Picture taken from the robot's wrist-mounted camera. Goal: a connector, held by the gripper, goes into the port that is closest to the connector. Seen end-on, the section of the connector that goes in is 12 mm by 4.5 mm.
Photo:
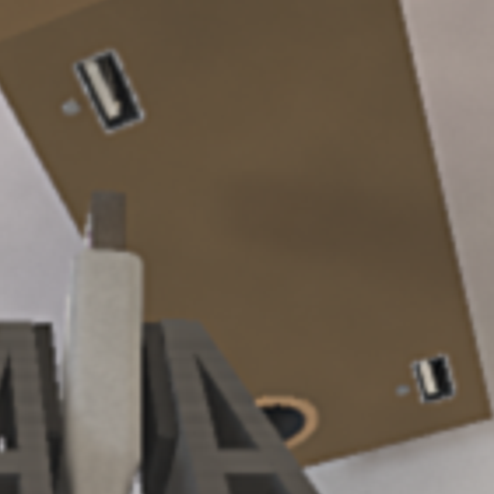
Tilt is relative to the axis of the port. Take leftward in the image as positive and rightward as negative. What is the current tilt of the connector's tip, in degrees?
-8°
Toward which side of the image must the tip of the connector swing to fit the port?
Left
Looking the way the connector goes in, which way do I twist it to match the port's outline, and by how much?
Counterclockwise, 25°
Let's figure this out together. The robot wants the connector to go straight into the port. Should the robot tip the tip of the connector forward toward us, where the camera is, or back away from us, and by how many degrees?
Forward toward us, 5 degrees.
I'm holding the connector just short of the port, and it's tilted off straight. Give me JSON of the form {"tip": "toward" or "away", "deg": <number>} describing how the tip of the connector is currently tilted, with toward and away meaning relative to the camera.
{"tip": "away", "deg": 5}
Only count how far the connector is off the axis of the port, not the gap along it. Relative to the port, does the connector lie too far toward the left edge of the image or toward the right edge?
It lies too far toward the left edge.
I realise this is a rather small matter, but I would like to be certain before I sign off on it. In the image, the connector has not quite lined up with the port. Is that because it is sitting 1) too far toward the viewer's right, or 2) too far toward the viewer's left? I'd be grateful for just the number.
2
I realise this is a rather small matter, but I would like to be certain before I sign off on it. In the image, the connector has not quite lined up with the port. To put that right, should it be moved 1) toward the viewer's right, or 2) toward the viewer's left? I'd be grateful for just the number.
1
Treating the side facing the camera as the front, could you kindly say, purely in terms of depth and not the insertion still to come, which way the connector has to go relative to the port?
Toward the front
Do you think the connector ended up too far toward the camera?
No
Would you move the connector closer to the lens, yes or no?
Yes
